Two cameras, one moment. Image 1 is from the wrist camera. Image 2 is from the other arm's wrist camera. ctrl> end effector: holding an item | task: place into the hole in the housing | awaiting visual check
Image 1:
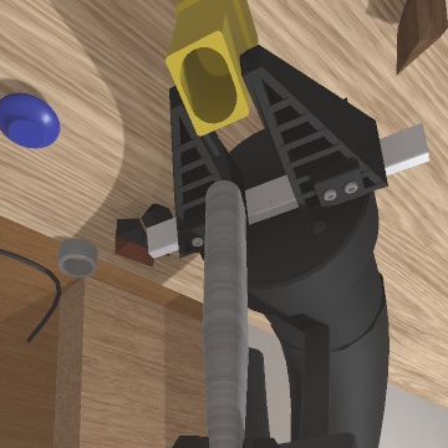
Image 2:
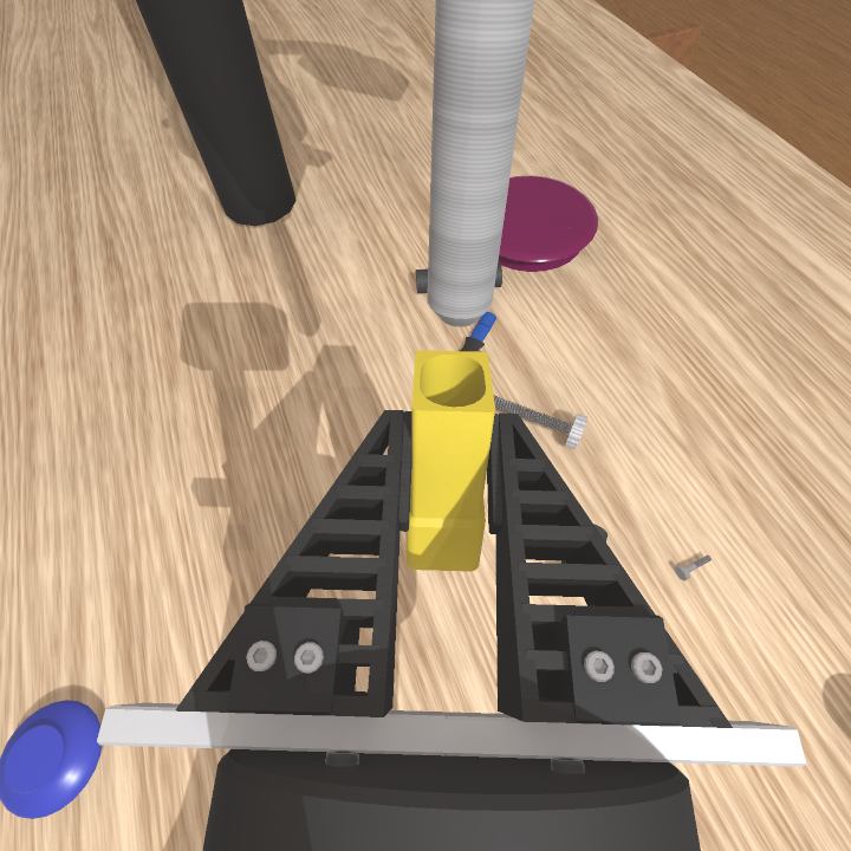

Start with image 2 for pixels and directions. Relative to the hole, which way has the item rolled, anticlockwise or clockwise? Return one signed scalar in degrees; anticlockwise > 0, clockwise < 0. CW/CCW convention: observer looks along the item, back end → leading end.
-8
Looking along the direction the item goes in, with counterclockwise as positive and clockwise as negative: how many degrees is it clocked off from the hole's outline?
-8°
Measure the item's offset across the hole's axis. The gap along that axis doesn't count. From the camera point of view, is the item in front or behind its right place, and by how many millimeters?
In front, 19.7 mm
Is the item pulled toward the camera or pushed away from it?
pulled
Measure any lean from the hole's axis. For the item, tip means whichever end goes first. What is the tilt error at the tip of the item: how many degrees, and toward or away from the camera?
8° away from the camera
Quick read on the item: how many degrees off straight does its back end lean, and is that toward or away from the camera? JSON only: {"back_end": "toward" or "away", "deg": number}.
{"back_end": "toward", "deg": 8}
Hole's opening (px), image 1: [208, 87]
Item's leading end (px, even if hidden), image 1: [226, 196]
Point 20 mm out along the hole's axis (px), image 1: [203, 118]
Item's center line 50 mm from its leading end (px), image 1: [225, 324]
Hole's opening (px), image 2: [452, 378]
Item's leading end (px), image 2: [460, 309]
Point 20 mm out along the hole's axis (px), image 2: [457, 300]
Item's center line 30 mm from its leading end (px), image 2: [477, 107]
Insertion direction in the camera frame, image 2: [-0.02, 0.76, 0.65]
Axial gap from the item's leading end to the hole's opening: 28.0 mm
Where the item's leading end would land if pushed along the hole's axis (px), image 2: [451, 434]
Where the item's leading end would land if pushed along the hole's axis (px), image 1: [230, 148]
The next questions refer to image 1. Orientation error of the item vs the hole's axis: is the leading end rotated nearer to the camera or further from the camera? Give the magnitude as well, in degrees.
Nearer, 6 deg
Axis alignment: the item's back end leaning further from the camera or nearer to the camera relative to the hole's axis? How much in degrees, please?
Further, 6 deg
